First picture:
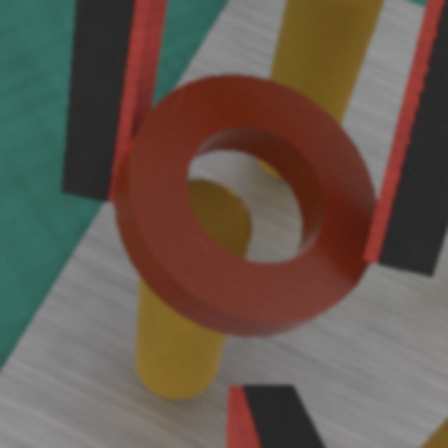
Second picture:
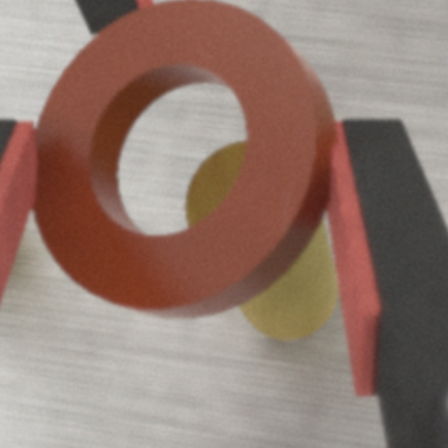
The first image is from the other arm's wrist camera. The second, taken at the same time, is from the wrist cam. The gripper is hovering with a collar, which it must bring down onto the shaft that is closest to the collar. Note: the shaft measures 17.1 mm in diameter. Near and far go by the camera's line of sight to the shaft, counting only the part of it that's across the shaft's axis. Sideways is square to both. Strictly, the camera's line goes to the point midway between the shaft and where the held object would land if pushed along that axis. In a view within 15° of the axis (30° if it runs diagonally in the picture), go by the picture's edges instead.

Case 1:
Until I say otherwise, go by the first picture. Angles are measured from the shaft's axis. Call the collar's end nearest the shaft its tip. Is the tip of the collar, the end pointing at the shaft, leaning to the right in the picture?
No

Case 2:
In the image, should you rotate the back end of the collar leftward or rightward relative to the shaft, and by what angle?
Leftward, 17°

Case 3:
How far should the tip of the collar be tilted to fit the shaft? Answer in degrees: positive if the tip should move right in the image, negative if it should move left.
+17°

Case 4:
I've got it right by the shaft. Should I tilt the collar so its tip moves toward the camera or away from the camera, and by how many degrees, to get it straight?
Tip toward the camera, 2°

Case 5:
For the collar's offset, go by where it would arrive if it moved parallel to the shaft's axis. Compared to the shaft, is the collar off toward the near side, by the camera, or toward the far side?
Toward the near side, 3.0 mm.

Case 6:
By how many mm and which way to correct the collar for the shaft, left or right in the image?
5.5 mm left
